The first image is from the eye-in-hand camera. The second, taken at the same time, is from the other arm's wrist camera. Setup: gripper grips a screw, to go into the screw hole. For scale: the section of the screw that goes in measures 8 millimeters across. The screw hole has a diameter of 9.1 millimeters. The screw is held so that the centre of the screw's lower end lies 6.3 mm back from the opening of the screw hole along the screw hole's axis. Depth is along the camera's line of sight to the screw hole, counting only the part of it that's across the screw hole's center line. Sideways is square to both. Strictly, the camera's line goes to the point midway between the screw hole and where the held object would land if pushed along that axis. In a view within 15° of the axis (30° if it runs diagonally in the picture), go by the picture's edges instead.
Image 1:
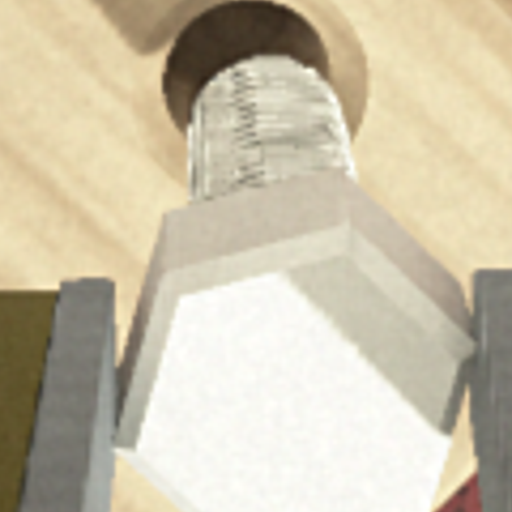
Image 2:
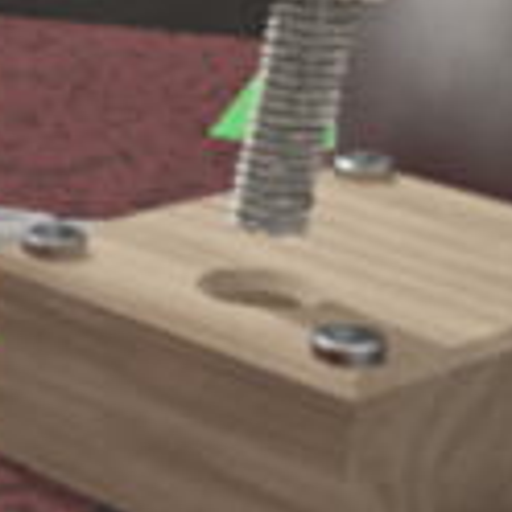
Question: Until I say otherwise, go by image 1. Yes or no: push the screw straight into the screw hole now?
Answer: No. Tilt the screw's tail end 5.6° right, pivoting on its tip. Then slide it straight in.
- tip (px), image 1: (266, 129)
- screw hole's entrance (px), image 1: (251, 90)
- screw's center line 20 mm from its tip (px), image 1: (285, 293)
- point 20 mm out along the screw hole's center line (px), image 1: (312, 231)
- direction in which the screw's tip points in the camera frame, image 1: [-0.10, -0.18, 0.98]
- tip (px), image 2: (268, 226)
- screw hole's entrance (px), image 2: (260, 287)
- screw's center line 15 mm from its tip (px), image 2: (301, 73)
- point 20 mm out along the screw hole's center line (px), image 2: (282, 86)
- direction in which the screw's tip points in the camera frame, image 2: [-0.12, 0.91, 0.40]
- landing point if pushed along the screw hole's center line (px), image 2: (261, 287)
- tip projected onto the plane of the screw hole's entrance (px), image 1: (249, 90)
